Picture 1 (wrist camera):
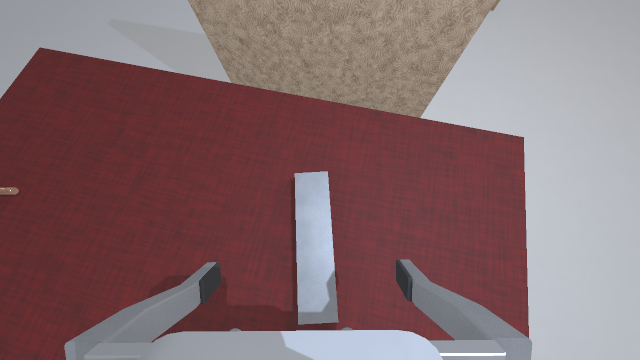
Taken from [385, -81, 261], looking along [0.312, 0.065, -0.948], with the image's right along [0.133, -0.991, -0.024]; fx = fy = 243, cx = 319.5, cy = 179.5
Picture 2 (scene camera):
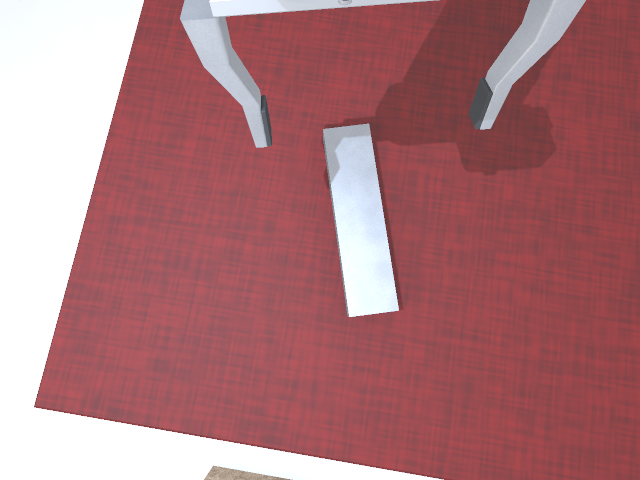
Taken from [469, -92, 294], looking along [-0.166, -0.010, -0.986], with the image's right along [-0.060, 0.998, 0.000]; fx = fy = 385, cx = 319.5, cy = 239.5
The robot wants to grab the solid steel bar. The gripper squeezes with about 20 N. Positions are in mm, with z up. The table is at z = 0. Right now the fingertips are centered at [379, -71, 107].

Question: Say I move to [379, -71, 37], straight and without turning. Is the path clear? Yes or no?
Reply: Yes
